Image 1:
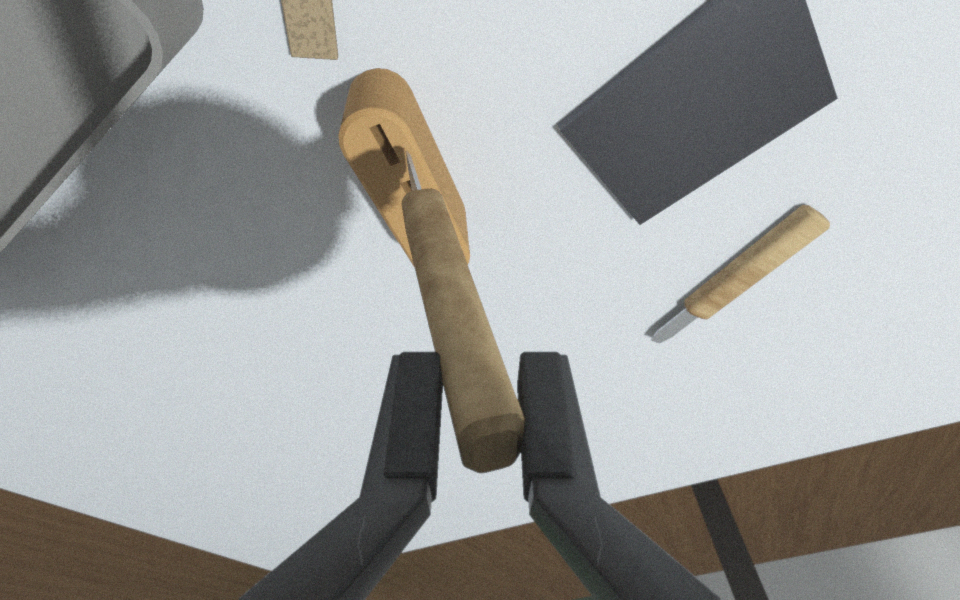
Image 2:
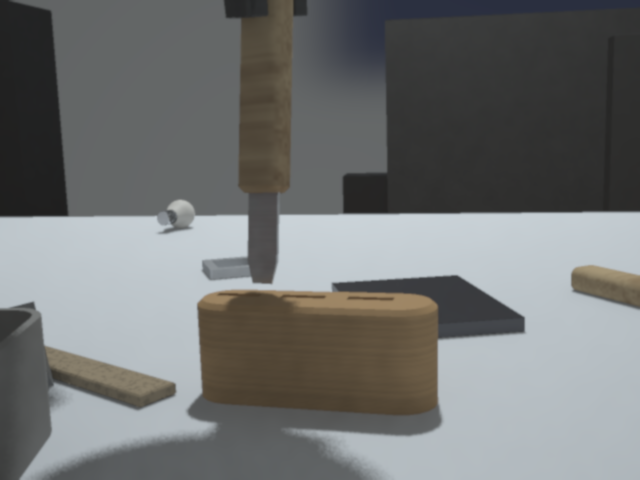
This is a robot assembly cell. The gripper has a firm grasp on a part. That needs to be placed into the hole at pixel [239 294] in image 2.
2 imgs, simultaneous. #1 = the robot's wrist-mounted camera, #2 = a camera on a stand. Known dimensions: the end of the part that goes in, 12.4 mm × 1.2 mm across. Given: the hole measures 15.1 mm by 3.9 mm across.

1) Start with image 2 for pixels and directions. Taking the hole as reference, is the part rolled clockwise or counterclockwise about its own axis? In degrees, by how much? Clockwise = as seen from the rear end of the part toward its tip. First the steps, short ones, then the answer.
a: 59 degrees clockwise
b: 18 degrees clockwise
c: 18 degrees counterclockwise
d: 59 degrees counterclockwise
Across its tip, its midline runs from x=253, y=283 to x=272, y=284
Matched to the hole, that would run from x=251, y=283 to x=273, y=284
So it's rolled about 18° clockwise
Answer: b
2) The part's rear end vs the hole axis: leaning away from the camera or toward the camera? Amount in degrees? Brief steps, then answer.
If it were straight, the part would be seen about 78° from end-on
It's seen about 87° from end-on
Its rear end leans 87 - 78 = 9° away from the camera, so its tip points toward the camera
Answer: away, 9 degrees
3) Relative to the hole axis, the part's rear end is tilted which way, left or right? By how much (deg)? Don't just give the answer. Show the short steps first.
Tip at x=262, y=283
50 mm back along its center line: x=264, y=137
If it were straight, that would be at x=256, y=136
The difference has a component of 9.2 px right
At about 2.98 px/mm, that's 9.2 / 2.98 = 3.1 mm
Its rear end leans asin(3.1 / 50) = 4° that way, so its tip points left
Answer: right, 4 degrees
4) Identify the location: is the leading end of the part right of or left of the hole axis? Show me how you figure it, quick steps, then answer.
Tip at x=262, y=283, hole at x=239, y=294
Gap along the axis ≈ 2.8 mm
Pushed straight in, it lands at x=262, y=291
Its miss has a component of 23.7 px right
Scale that way ≈ 2.95 px/mm
Offset = 23.7 / 2.95 = 8.0 mm
Answer: right
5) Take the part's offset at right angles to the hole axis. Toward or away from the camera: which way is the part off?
Away from the camera
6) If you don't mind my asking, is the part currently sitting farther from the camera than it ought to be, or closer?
farther
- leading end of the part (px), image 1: x=407, y=161
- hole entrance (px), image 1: x=385, y=145
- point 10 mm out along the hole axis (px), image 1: x=383, y=161
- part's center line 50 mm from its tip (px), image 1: x=434, y=250
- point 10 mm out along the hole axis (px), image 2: x=237, y=265
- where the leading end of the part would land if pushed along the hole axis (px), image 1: x=408, y=157
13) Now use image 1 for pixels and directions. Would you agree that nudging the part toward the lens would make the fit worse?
No
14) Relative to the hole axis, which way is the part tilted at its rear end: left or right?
right
